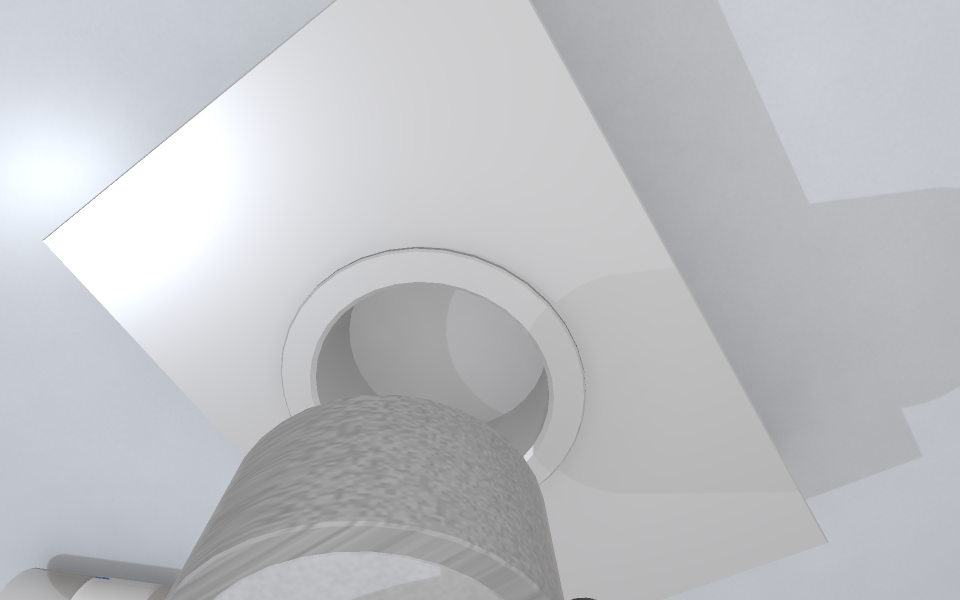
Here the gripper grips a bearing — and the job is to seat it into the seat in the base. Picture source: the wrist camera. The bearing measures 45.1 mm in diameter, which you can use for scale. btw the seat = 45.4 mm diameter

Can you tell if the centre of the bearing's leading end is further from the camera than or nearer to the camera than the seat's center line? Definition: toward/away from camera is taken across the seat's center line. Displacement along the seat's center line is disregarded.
further
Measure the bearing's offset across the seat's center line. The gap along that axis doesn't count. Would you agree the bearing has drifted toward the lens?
No
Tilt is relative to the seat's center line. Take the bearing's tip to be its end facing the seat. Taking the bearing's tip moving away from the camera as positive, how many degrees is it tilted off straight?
3°
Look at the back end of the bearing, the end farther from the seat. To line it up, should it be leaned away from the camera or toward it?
Away
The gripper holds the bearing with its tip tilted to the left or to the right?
The tip is tilted to the left.
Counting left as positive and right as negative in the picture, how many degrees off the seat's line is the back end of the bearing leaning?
-7°
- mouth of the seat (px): (429, 396)
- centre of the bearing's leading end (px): (388, 531)
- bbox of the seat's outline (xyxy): [314, 287, 548, 489]
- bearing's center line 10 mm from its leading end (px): (379, 591)
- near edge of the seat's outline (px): (462, 293)
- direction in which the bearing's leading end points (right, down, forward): [-0.04, -0.37, 0.93]
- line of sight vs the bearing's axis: 45 degrees
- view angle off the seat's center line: 34 degrees
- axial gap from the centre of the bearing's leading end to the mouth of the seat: 31 mm
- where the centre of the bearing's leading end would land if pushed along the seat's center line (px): (427, 407)
